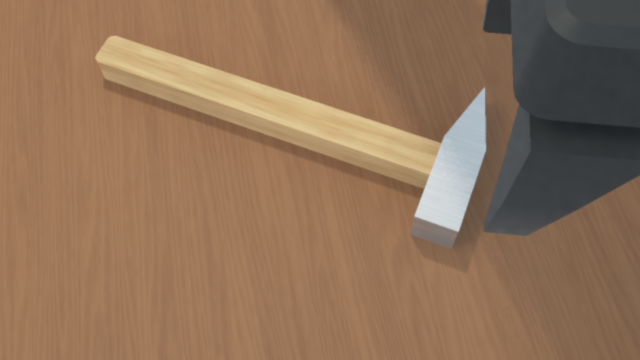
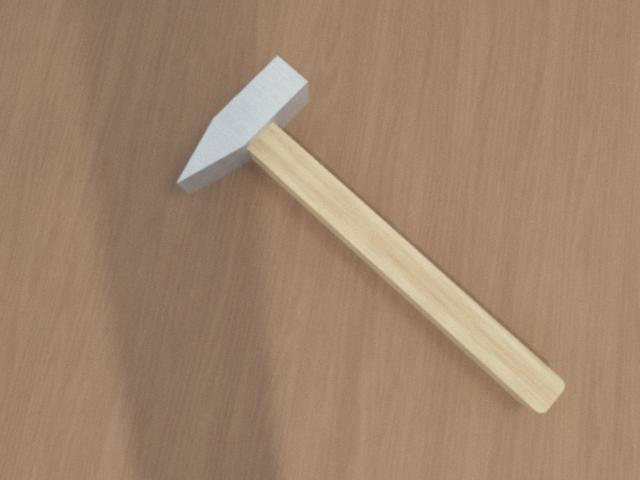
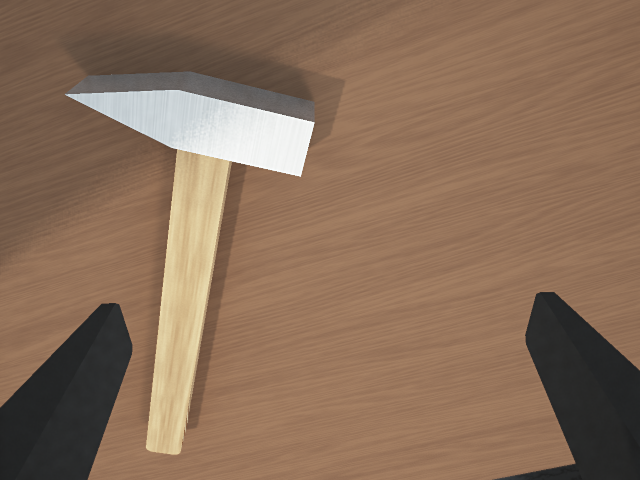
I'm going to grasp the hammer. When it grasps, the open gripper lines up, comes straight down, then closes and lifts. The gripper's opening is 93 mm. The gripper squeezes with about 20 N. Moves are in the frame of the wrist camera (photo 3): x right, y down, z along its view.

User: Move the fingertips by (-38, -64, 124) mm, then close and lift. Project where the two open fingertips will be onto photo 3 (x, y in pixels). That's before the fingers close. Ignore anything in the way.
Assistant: (145, 146) and (341, 141)

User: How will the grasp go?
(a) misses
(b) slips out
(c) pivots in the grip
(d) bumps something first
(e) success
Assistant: e

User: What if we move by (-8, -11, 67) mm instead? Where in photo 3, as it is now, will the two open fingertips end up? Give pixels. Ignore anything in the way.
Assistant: (172, 264) and (430, 257)

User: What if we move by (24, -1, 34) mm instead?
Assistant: (248, 301) and (563, 293)

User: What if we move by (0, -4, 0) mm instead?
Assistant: (126, 309) and (530, 299)
